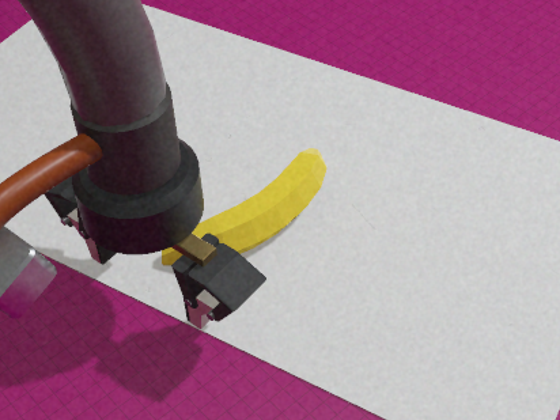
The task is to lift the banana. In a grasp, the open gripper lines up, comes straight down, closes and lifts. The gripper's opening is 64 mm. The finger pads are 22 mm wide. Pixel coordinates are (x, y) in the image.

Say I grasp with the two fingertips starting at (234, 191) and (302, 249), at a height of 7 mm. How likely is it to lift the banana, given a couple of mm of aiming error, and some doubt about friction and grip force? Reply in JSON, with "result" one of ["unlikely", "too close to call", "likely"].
{"result": "likely"}
